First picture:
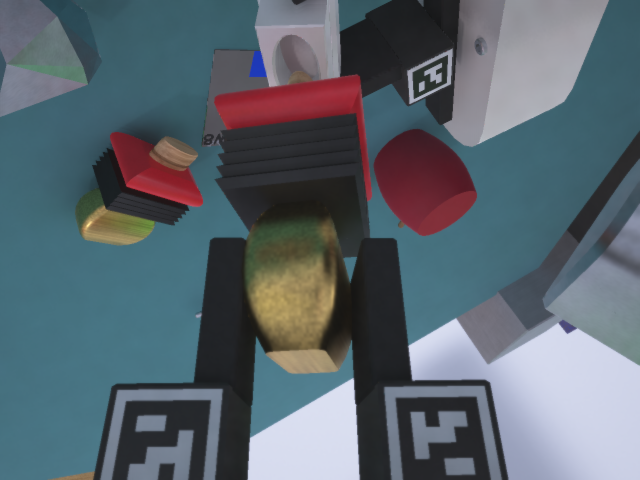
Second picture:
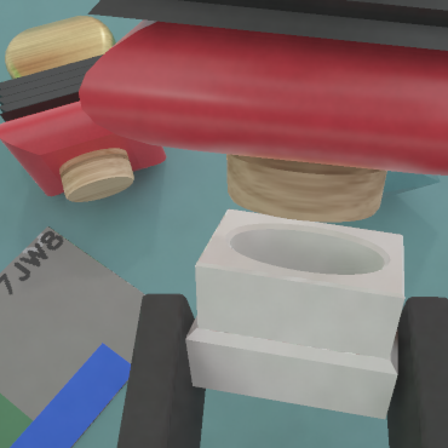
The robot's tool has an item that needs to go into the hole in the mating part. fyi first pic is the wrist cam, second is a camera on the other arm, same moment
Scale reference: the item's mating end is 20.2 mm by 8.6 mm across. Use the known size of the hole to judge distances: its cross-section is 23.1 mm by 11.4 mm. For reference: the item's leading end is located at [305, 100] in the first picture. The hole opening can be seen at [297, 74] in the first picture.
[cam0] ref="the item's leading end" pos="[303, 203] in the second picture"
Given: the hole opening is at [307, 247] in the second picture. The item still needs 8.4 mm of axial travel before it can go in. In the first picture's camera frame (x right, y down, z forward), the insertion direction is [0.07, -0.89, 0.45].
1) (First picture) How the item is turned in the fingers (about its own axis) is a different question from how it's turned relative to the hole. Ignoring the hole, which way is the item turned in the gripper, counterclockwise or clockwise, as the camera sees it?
It's turned counterclockwise in the gripper.
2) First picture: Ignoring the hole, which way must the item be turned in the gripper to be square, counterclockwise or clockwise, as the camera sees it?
It must be turned clockwise in the gripper.
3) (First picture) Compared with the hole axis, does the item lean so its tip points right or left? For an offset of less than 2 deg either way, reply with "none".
Left
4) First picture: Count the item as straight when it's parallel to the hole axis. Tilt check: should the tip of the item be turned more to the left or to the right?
right
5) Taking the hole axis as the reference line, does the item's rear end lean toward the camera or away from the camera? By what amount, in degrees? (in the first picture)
1 deg toward
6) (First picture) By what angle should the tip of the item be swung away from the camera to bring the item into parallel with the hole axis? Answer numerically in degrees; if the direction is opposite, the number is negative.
-1
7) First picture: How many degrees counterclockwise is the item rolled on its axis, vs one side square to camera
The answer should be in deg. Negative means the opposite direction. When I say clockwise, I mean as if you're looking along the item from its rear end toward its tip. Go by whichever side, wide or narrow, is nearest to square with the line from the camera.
11
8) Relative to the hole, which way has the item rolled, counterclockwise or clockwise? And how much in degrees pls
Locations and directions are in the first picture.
5 deg counterclockwise
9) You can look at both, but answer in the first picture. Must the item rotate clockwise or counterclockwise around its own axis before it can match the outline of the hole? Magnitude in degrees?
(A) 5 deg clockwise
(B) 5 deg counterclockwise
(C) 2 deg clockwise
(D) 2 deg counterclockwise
A
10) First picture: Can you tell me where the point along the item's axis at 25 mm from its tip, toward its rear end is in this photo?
[305, 180]
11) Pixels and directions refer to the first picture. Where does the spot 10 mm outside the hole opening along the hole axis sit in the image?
[293, 102]
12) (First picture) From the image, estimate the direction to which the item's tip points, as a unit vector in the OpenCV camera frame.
[-0.02, -0.89, 0.46]
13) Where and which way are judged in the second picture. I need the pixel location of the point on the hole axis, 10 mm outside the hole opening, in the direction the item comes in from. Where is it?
[314, 184]
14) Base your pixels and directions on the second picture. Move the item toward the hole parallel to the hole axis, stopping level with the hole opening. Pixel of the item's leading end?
[298, 256]
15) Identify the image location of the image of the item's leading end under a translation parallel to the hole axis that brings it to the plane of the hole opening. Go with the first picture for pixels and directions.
[308, 77]
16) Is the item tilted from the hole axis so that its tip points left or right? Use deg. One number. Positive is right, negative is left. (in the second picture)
0
